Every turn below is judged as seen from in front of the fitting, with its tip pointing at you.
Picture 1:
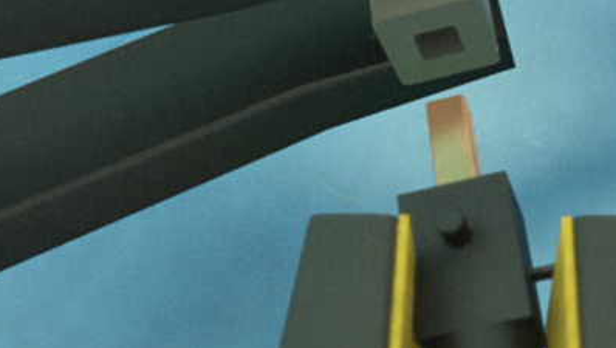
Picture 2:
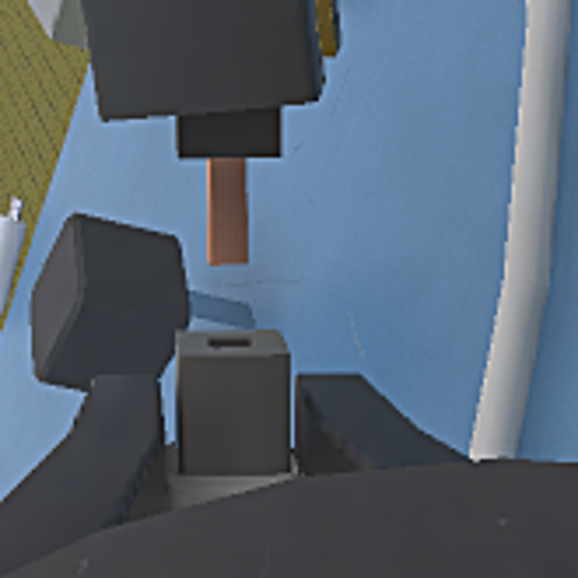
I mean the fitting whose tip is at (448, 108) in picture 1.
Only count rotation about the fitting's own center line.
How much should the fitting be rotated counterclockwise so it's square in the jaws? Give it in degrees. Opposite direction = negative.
12
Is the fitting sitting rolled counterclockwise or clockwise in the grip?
clockwise
